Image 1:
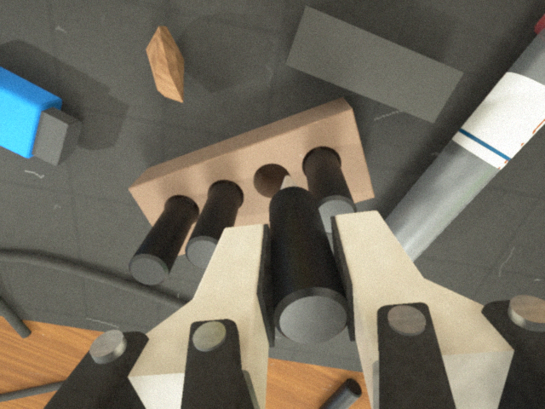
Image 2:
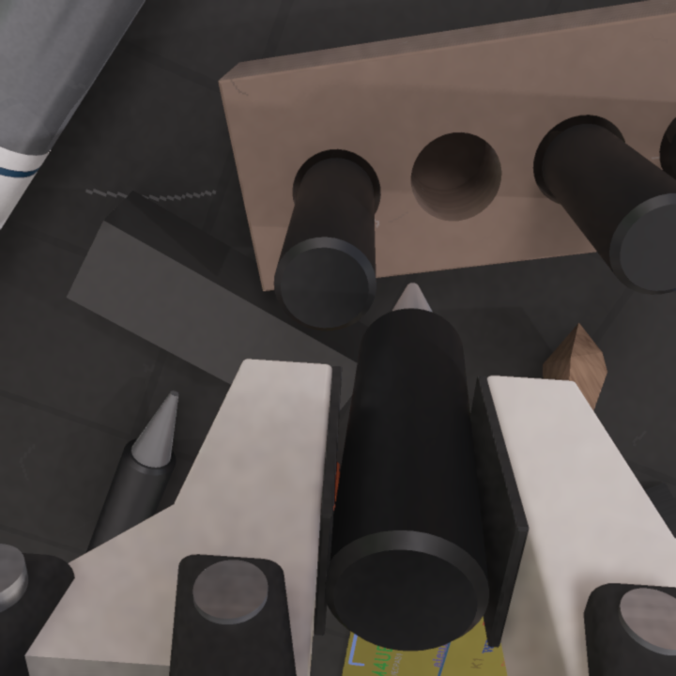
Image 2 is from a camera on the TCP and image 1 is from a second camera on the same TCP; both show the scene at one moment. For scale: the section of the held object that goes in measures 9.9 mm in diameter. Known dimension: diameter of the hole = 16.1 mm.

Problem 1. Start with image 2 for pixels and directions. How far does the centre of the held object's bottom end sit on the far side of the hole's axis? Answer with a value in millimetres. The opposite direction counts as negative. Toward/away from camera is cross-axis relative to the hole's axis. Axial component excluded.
8
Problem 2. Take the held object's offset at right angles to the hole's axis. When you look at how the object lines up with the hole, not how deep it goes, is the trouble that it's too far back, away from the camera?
Yes
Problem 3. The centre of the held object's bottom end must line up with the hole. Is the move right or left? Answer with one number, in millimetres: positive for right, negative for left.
11
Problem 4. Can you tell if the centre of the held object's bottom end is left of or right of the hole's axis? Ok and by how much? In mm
11 mm left
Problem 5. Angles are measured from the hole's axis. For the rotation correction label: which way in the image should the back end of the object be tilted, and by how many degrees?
Right, 4°
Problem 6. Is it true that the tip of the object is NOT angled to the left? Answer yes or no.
yes
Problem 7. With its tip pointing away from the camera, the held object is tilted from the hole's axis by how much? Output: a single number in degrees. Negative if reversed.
1
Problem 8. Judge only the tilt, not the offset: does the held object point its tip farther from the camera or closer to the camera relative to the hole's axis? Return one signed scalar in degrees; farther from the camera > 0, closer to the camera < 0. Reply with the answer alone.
1
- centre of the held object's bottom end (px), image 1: [287, 178]
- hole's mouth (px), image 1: [272, 181]
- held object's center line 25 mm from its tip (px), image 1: [294, 215]
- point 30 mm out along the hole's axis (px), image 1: [268, 218]
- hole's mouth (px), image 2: [456, 178]
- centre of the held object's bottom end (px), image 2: [412, 288]
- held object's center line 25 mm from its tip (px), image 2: [410, 371]
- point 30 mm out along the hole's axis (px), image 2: [479, 237]
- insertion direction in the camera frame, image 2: [0.04, -0.48, 0.88]
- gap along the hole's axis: 24 mm
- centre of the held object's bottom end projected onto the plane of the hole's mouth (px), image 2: [405, 234]
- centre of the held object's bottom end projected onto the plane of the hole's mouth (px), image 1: [287, 153]
